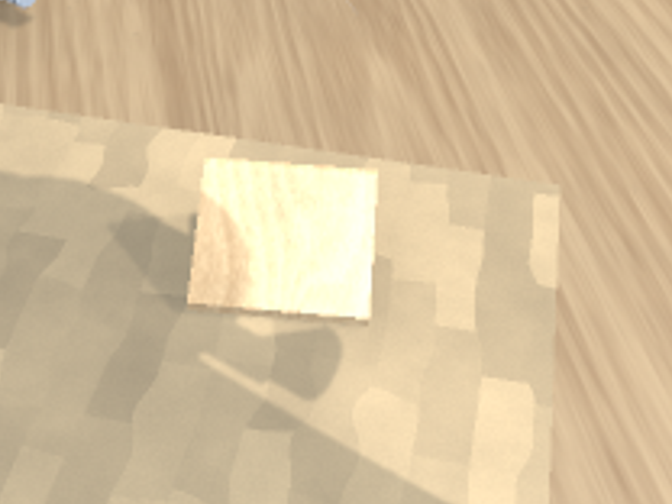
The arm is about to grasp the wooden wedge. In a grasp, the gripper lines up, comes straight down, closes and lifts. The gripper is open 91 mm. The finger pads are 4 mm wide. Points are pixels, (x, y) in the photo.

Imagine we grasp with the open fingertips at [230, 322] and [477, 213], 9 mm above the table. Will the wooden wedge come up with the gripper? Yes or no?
No
